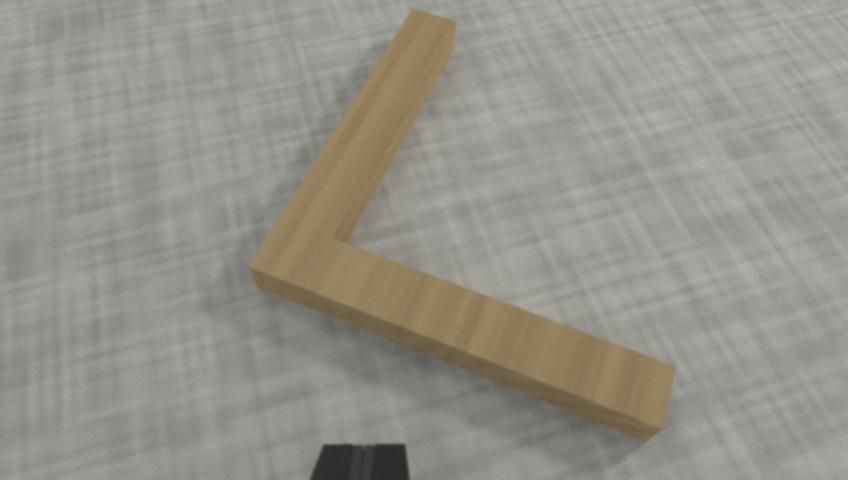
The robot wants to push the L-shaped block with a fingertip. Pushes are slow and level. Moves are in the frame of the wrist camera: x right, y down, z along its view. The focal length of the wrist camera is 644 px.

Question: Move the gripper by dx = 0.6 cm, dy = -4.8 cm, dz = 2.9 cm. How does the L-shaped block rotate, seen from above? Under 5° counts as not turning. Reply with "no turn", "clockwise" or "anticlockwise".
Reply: no turn
